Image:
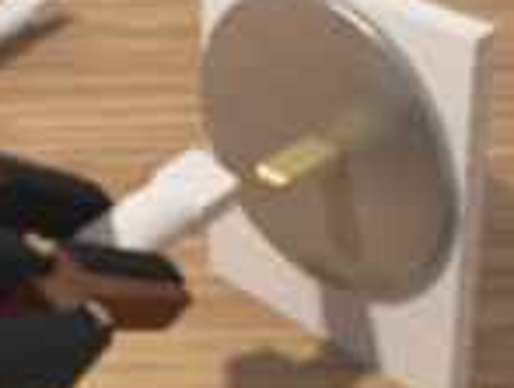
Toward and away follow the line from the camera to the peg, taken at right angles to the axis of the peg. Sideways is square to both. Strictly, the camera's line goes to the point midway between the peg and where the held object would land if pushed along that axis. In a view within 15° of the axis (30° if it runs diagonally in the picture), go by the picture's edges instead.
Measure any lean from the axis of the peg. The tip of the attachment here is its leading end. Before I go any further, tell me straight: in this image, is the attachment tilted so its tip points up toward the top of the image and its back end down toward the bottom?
Yes
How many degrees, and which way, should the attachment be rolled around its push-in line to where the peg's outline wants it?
16° counterclockwise.
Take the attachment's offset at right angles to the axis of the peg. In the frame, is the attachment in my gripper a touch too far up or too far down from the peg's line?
up
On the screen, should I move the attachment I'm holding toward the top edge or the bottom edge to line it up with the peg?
bottom
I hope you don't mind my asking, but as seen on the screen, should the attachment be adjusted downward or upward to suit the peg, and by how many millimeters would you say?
Downward, 6.1 mm
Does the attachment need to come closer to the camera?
Yes.
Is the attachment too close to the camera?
No.
